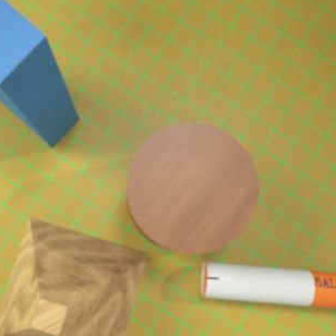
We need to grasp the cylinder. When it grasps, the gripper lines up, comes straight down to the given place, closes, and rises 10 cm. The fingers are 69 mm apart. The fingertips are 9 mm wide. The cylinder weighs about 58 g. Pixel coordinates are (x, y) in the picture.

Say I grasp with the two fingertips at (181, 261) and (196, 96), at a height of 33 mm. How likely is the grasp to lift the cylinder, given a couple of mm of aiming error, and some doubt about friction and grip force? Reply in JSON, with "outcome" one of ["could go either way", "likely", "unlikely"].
{"outcome": "likely"}
